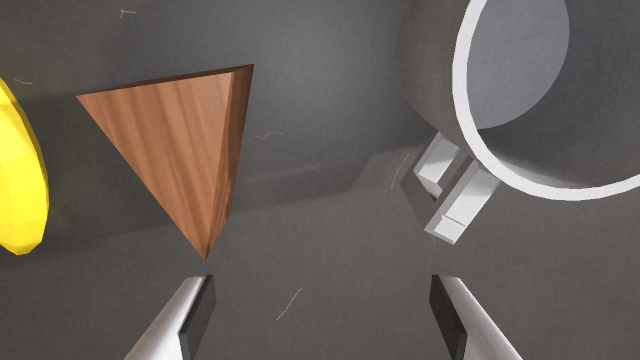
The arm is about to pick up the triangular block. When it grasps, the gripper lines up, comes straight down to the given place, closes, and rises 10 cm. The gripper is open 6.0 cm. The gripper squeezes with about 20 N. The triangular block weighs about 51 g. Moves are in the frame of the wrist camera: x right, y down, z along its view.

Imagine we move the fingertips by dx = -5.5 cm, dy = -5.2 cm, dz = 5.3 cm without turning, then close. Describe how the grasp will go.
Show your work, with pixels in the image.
Open fingertips: (121, 127) and (263, 127)
Their height above the table: 1.8 cm
Way in: clear.
The fingers overlap it by 2.6 cm from their tips.
Width at the pads: 4.1 cm
Once gripped, the pads press on it about 20° from head-on.
Weight: about 51 g
Center of mass: (192, 135), 0.3 cm horizontally from the middle of where it's gripped
The pads can hold that.
Answer: It's held firmly, and lifts cleanly.

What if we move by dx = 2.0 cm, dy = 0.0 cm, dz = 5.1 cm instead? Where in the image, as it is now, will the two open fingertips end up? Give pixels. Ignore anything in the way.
(297, 252) and (441, 252)

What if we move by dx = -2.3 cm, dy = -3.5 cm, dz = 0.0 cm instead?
(134, 161) and (348, 161)

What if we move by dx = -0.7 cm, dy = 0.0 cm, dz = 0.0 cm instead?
(191, 287) and (406, 287)

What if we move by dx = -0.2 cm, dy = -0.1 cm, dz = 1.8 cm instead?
(223, 267) and (406, 267)

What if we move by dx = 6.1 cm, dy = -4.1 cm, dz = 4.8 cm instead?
(397, 154) and (544, 154)

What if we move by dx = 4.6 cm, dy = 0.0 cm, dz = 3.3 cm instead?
(364, 261) and (527, 261)

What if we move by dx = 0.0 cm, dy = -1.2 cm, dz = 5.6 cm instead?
(252, 223) and (391, 223)
